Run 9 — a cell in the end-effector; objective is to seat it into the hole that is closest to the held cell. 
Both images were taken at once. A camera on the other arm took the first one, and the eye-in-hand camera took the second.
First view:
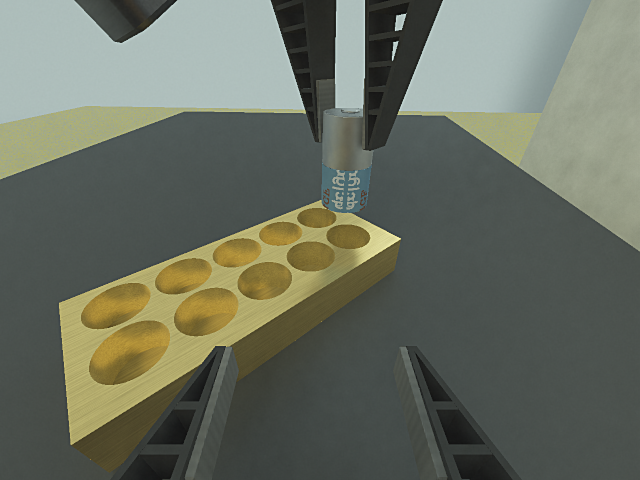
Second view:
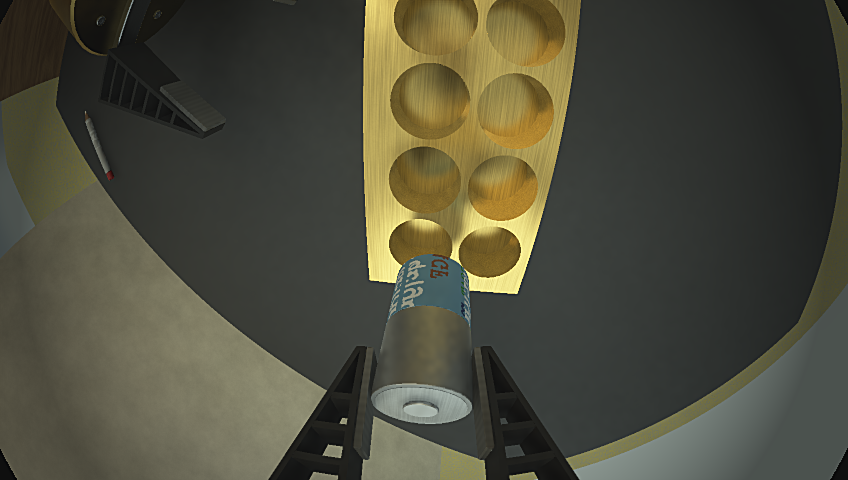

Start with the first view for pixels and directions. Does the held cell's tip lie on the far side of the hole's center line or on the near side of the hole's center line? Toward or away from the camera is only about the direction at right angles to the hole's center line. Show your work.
The first view: leading end at [343, 202], hole at [348, 235]
The second view: leading end at [432, 282], hole at [420, 247]
Let g be the gap along the axis, d the offset away from the first view's camera, and s the offset to the right in the first view
s ≈ -4.9 mm
In the first view it looks 24.0 mm out along the axis: 0.83 g + 0.56 d + 0.01 s = 24.0
In the second view it looks 8.3 mm across the axis (right is positive): 0.73 d - 0.68 s = 8.3
Solving: g = 24.4 mm, d = 6.8 mm
Answer: Far side
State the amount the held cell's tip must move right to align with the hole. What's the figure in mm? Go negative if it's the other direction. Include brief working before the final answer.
Leading end at [343, 202], hole at [348, 235]
Gap along the axis ≈ 24.5 mm
Pushed straight in, it lands at [342, 230]
Its miss has a component of 6.3 px left
Scale that way ≈ 1.3 px/mm
Offset = 6.3 / 1.3 = 4.8 mm
Answer: +4.8
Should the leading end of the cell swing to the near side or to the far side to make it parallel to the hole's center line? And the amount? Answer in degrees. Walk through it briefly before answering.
If it were straight, the cell would be seen about 63° from end-on
It's seen about 64° from end-on
Its tail end leans 64 - 63 = 1° to the far side, so its leading end points to the near side
Answer: Far side, 1°
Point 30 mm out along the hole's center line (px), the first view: [350, 200]
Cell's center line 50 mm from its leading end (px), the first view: [349, 130]
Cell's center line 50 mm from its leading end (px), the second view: [423, 379]
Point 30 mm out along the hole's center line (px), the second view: [414, 285]
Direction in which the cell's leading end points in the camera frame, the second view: [0.08, -0.55, 0.83]
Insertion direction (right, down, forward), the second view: [0.09, -0.54, 0.84]
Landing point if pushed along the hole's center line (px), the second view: [435, 251]
